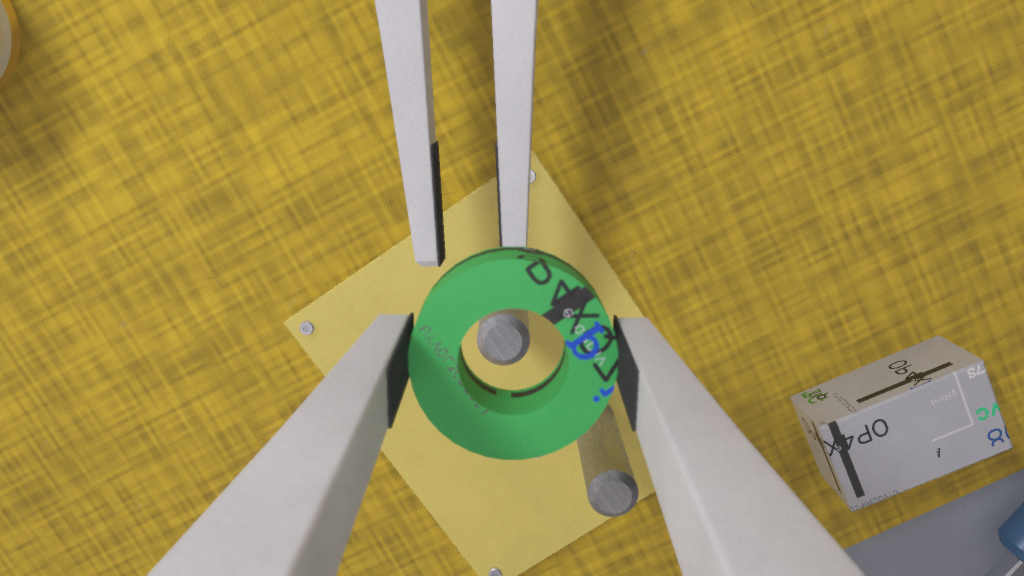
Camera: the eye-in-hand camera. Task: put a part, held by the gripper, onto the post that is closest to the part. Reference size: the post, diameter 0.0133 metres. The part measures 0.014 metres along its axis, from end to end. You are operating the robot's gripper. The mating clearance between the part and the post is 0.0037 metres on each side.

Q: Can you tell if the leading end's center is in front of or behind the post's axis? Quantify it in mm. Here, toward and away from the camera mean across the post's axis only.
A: in front, 11.5 mm

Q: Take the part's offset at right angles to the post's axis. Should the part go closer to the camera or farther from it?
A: Farther
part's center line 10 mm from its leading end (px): (513, 356)
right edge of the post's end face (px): (522, 342)
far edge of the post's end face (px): (503, 360)
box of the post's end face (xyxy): [484, 324, 522, 360]
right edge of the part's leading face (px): (608, 341)
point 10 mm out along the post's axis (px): (503, 354)
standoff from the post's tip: 37.9 mm
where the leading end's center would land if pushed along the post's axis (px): (512, 297)
